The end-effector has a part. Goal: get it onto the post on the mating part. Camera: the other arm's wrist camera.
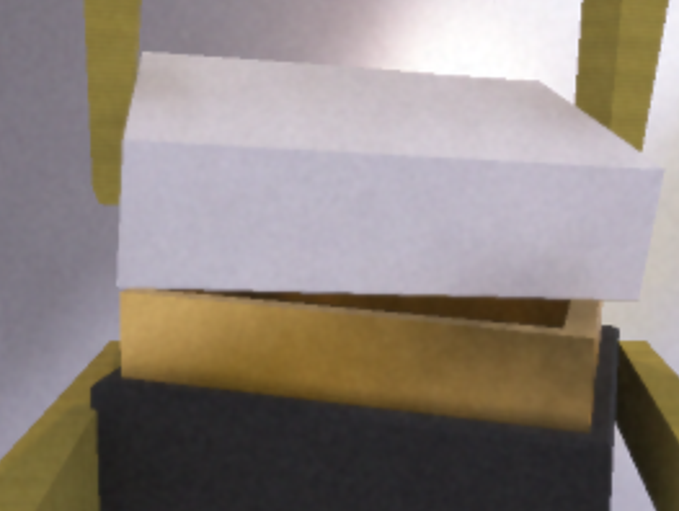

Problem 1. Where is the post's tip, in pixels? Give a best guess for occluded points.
[384, 273]

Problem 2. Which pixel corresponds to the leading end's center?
[360, 224]

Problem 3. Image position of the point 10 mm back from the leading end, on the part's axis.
[369, 147]

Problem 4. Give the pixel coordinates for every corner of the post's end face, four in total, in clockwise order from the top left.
[120, 292], [243, 229], [604, 257], [594, 338]

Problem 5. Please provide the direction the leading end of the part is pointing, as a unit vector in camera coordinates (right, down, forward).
[-0.11, 0.96, 0.27]

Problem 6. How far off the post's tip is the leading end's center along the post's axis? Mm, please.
5.8 mm

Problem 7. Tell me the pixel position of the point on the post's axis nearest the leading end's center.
[386, 226]

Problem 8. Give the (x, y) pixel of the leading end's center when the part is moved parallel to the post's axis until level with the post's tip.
[359, 270]

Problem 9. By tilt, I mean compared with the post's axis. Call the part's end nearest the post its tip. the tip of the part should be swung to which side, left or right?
right

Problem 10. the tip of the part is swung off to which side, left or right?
left

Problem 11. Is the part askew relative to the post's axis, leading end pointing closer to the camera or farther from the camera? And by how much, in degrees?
9° farther

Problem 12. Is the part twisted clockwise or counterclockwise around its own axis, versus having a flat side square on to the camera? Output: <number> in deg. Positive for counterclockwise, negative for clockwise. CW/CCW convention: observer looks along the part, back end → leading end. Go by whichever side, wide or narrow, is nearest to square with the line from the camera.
12

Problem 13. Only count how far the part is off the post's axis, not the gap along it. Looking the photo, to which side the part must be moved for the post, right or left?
Right

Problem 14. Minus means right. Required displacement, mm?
-3.2 mm

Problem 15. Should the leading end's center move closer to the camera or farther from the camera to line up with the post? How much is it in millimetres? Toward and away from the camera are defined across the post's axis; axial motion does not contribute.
1.2 mm closer

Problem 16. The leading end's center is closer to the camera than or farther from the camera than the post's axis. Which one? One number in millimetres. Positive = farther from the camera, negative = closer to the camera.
1.2

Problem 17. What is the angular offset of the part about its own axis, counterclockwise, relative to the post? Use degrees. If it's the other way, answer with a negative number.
25

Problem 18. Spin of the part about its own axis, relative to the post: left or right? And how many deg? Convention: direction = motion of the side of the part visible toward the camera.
25° right
